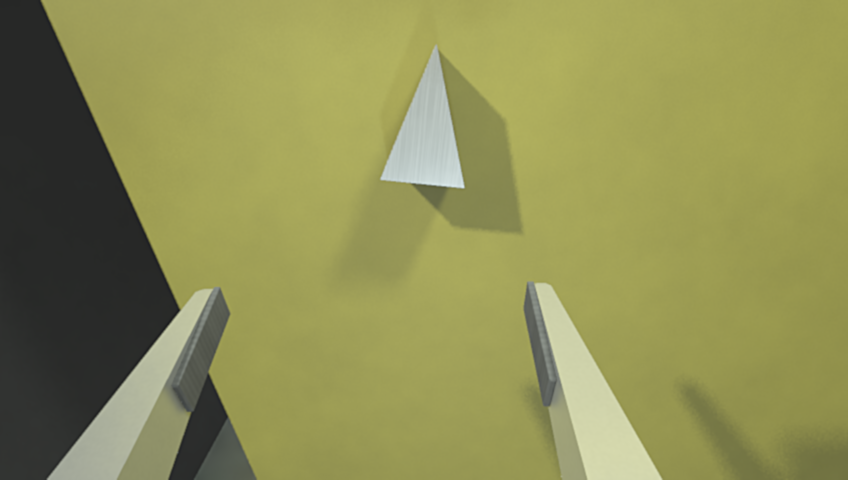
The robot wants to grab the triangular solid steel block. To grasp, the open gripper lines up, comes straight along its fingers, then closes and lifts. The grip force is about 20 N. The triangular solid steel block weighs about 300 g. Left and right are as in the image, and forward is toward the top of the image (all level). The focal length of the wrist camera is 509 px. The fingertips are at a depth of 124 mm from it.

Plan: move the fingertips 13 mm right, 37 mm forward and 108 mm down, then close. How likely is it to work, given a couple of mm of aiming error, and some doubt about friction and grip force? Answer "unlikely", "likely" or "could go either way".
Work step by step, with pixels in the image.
Open fingertips: (339, 103) and (514, 99)
Their height above the table: 25 mm
Way in: clear.
The fingers overlap it by 19 mm from their tips.
Width at the pads: 21 mm
Once gripped, the pads press on it about 20° from head-on.
Weight: about 300 g
Center of mass: (426, 132)
The pads can hold that.
Answer: likely

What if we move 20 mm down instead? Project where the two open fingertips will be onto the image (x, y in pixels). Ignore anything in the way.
(252, 267) and (511, 262)
